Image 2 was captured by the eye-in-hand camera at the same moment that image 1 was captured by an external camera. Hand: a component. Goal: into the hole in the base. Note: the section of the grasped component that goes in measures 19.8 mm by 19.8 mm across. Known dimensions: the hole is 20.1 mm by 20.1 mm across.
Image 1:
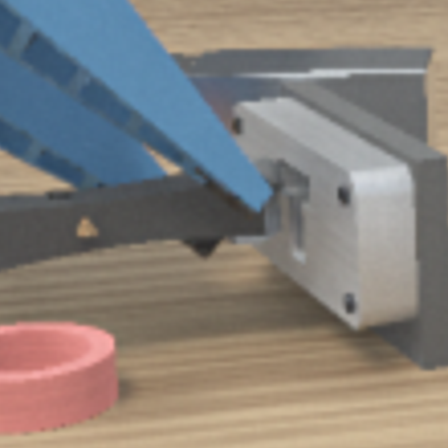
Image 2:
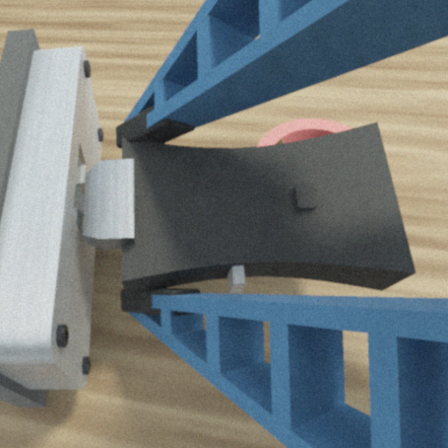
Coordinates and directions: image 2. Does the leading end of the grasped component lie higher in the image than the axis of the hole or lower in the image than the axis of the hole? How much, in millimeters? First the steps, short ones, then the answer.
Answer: Tip at [90, 218], hole at [85, 203]
Gap along the axis ≈ 2.4 mm
Pushed straight in, it lands at [81, 219]
Its miss has a component of 15.4 px down in the image
Scale that way ≈ 3.94 px/mm
Offset = 15.4 / 3.94 = 3.9 mm
=> 3.9 mm lower

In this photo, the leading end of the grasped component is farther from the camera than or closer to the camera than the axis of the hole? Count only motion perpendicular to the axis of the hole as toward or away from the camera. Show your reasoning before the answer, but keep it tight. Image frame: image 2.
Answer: Image 2: tip at [90, 218], hole at [85, 203]
Image 1: tip at [275, 194], hole at [295, 213]
Let g be the gap along the axis, d the offset away from image 2's camera, and s the offset downward in image 2
s ≈ 3.9 mm
In image 2 it looks 1.1 mm out along the axis: 0.98 g + 0.19 d = 1.1
In image 1 it looks -5.0 mm across the axis (down is positive): 0.94 d + 0.35 s = -5.0
Solving: g = 2.4 mm, d = -6.8 mm
=> closer

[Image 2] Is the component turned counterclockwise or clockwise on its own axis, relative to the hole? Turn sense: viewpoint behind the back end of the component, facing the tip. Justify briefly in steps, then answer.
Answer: Across its tip, its midline runs from [89, 248] to [91, 191]
Matched to the hole, that would run from [88, 246] to [92, 193]
So it's rolled about 8° counterclockwise
=> counterclockwise
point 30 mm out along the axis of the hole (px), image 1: [168, 230]
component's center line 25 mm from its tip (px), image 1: [169, 208]
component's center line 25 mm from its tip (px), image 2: [192, 214]
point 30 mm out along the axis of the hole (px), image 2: [199, 198]
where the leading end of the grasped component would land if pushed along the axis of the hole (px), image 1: [285, 193]

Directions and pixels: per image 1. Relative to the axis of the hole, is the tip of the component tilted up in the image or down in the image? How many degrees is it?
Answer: 0°
